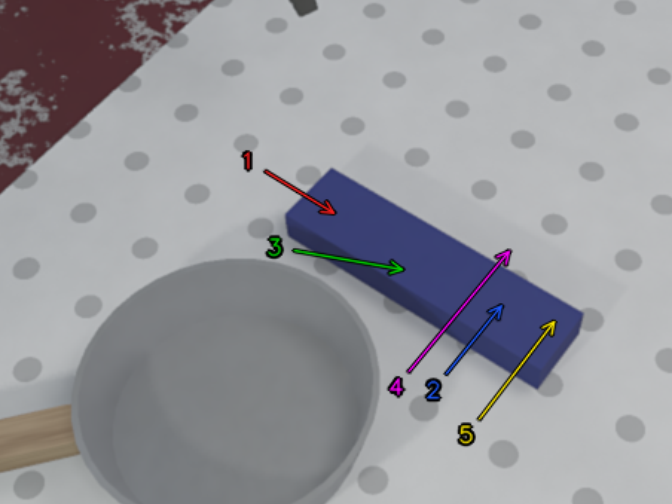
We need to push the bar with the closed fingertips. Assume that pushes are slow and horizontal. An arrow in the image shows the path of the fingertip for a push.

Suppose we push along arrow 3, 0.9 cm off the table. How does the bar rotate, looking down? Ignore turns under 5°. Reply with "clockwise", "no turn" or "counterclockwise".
clockwise
